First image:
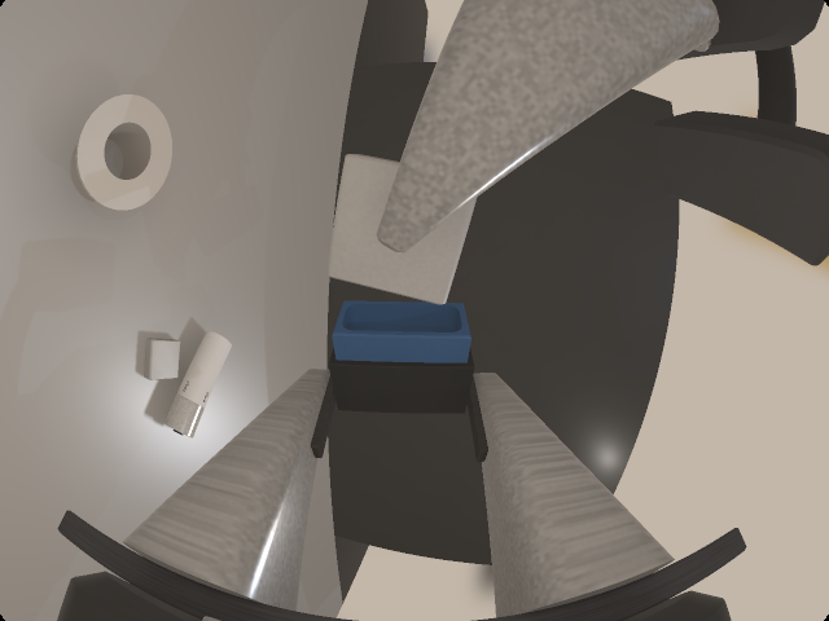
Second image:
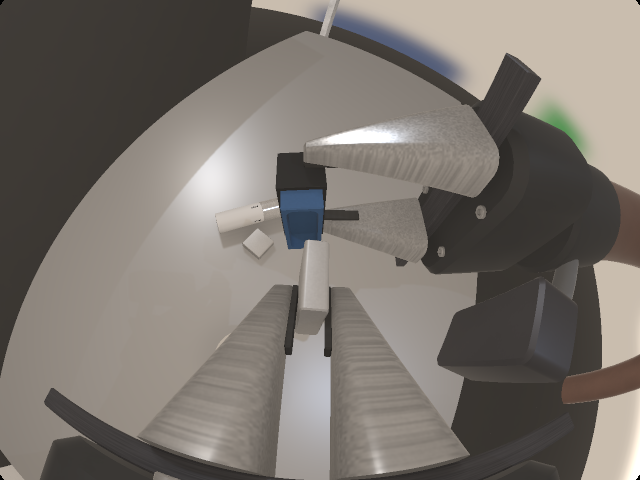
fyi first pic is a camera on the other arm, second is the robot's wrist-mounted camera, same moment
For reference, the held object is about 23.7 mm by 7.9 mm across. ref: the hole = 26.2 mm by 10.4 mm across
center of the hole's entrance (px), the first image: (402, 317)
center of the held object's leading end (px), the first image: (387, 283)
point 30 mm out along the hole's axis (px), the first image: (403, 180)
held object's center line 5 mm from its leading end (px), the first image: (392, 260)
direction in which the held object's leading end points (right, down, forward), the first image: [-0.22, 0.86, 0.46]
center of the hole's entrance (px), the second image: (303, 231)
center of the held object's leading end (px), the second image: (312, 260)
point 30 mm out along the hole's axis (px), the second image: (307, 315)
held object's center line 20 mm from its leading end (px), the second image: (310, 313)
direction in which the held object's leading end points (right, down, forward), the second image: [0.03, -0.78, 0.62]
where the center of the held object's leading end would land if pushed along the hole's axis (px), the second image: (311, 235)
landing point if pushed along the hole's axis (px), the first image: (388, 324)
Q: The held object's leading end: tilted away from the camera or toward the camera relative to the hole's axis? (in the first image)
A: toward
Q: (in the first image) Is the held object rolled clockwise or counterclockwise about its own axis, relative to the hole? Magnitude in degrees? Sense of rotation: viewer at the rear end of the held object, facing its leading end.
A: clockwise, 7°
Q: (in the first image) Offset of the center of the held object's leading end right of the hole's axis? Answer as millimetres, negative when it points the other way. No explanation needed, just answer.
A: -3.0
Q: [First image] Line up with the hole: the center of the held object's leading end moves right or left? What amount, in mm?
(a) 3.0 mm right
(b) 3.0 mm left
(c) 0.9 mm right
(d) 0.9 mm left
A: a
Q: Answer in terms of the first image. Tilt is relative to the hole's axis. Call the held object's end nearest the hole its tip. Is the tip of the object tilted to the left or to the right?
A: The tip is tilted to the left.
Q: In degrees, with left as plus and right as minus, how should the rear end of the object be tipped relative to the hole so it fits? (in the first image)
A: +12°
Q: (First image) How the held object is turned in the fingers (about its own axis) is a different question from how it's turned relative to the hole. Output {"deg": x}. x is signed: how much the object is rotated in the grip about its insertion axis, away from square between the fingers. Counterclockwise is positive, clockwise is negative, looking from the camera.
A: {"deg": -7}
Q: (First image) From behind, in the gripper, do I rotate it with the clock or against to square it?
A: against
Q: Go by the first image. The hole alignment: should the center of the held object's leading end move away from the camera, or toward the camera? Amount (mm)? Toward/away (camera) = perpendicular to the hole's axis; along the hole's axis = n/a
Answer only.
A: away, 2.8 mm
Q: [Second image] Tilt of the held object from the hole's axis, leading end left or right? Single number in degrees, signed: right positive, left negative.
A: 6
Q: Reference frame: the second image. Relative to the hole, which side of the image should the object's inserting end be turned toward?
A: Left
